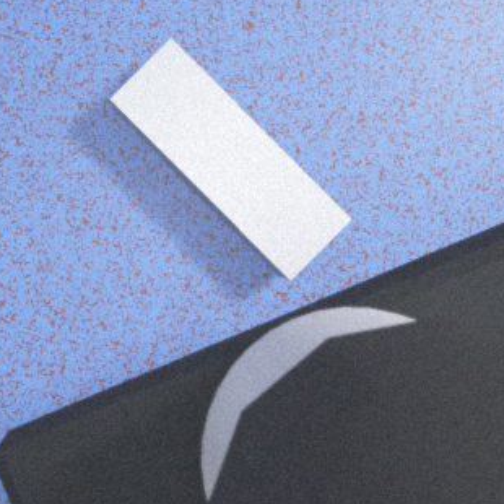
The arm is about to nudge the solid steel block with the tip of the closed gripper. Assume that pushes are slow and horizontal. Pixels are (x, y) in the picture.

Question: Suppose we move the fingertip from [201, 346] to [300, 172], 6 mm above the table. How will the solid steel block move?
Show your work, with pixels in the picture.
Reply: In the picture, it goes mostly up.
The center of mass is at [227, 162].
The push's line passes right of the center of mass.
Pushing up, right of the center of mass, turns it counterclockwise.
Answer: It slides, and turns counterclockwise by about 50° (seen from above).
